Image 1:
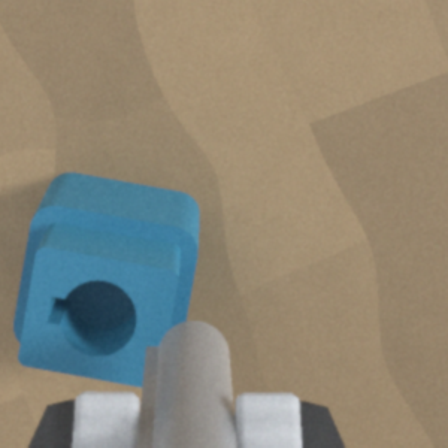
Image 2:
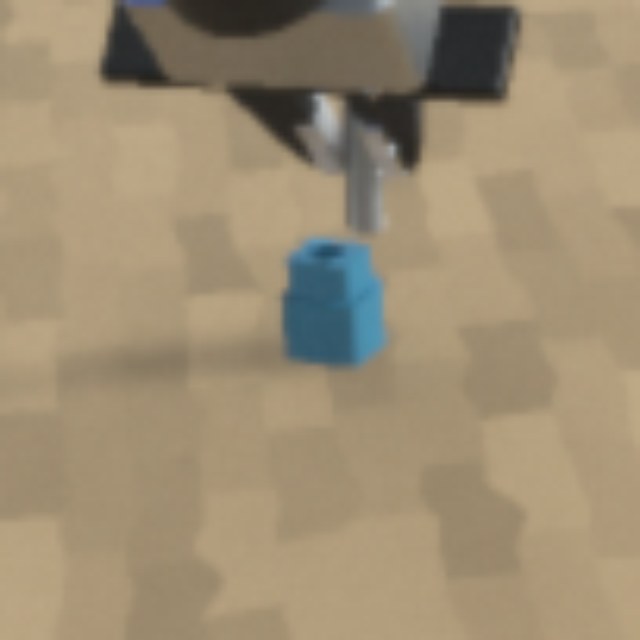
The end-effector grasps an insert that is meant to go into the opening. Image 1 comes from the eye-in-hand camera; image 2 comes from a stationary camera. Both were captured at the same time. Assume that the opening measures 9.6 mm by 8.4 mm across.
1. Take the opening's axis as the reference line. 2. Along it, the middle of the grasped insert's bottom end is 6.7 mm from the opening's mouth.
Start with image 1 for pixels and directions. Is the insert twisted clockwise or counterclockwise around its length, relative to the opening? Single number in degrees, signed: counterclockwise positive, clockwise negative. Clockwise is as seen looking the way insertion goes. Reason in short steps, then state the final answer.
Across its tip, its midline runs from (152, 355) to (235, 355)
Matched to the opening, that would run from (152, 348) to (234, 362)
So it's rolled about 10° counterclockwise
Final answer: +10
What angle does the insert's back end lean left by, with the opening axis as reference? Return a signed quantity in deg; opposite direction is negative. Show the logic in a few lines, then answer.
Tip at (193, 355)
10 mm back along its center line: (193, 395)
If it were straight, that would be at (191, 397)
The difference has a component of 1.8 px right
At about 10.52 px/mm, that's 1.8 / 10.52 = 0.2 mm
Its back end leans asin(0.2 / 10) = 1° that way, so its tip points left
Final answer: -1
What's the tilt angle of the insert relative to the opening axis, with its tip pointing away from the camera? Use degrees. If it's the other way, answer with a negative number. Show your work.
Tip at (193, 355)
10 mm back along its center line: (193, 395)
If it were straight, that would be at (191, 397)
The difference has a component of 2.1 px towards the camera
At about 10.3 px/mm, that's 2.1 / 10.3 = 0.2 mm
Its back end leans asin(0.2 / 10) = 1° that way, so its tip points away from the camera
Final answer: +1
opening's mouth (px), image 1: (98, 318)
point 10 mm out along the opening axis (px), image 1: (88, 355)
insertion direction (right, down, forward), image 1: [0.02, -0.05, 1.00]
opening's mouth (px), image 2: (328, 252)
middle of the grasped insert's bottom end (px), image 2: (368, 229)
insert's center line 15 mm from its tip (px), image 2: (366, 166)
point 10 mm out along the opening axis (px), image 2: (325, 211)
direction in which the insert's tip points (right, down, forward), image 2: [0.08, 0.84, 0.53]
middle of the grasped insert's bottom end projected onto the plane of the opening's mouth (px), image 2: (370, 256)
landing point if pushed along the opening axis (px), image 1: (194, 331)
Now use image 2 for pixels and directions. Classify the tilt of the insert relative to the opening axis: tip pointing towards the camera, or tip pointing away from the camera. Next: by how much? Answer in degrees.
towards, 1 degree
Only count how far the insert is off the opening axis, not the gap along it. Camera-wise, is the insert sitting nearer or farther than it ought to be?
nearer
